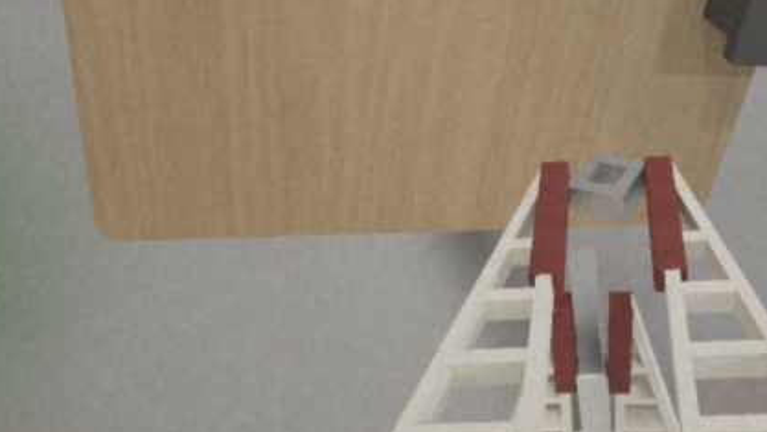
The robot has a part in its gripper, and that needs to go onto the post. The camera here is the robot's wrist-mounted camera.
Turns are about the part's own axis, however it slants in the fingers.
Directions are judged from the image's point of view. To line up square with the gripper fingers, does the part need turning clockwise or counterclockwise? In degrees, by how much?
counterclockwise, 25 degrees
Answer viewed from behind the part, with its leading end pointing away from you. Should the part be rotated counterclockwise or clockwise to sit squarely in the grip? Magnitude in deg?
counterclockwise, 25 degrees
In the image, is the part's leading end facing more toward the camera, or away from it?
away
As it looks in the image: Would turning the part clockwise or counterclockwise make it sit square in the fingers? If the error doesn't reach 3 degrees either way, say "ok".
counterclockwise
